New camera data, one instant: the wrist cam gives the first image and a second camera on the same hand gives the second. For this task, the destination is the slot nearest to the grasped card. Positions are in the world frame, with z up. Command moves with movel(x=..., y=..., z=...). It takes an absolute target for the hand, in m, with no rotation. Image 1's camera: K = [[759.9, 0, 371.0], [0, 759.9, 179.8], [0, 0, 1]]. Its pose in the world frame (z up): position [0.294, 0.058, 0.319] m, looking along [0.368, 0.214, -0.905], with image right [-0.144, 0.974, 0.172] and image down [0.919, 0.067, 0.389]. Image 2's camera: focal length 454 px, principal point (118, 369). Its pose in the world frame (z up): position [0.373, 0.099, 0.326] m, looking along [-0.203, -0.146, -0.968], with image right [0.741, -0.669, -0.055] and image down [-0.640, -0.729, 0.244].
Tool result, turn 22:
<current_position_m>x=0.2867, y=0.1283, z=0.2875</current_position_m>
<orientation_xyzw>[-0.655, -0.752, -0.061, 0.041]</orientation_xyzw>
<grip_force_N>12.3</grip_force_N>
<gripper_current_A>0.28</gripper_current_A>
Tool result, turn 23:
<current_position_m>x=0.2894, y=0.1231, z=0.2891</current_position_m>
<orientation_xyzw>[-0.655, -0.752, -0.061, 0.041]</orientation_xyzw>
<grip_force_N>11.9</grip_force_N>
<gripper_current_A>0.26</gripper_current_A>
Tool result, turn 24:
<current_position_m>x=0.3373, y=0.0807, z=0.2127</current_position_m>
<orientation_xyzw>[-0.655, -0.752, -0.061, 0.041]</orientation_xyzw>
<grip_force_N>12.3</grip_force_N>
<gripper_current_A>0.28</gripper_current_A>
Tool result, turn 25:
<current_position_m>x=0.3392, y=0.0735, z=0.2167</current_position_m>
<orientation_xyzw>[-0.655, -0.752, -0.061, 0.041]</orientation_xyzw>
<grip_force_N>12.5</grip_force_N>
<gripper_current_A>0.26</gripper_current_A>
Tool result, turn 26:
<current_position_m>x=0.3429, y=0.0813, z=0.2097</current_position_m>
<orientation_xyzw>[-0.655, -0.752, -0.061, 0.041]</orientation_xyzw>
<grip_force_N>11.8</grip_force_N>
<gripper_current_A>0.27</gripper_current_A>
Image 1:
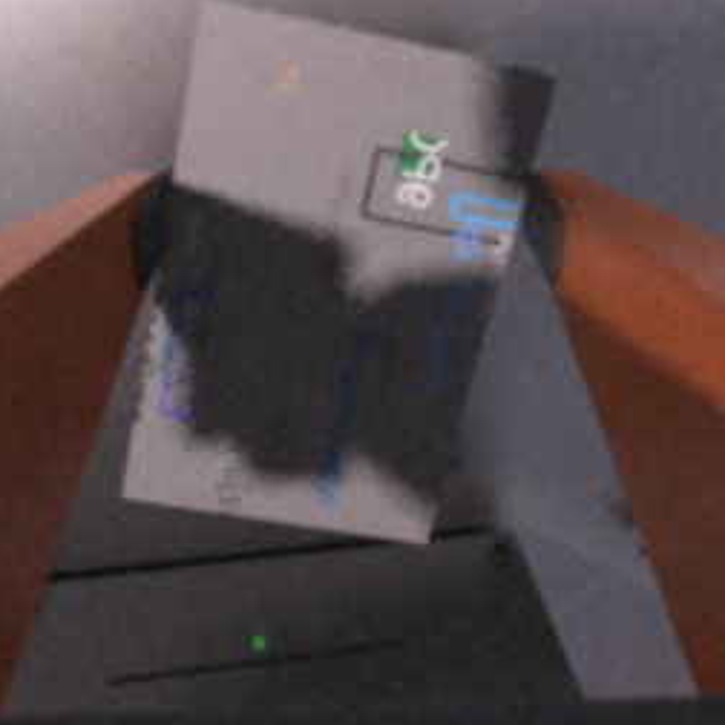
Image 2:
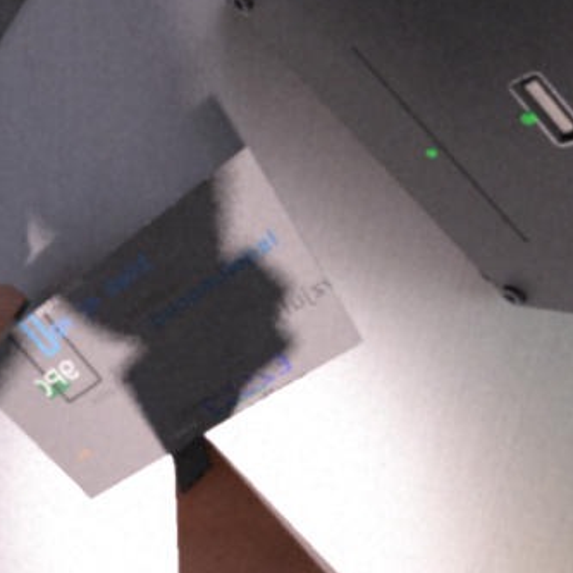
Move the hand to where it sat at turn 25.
movel(x=0.3392, y=0.0735, z=0.2167)
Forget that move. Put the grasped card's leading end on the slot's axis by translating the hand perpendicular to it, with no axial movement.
movel(x=0.3432, y=0.0780, z=0.2138)
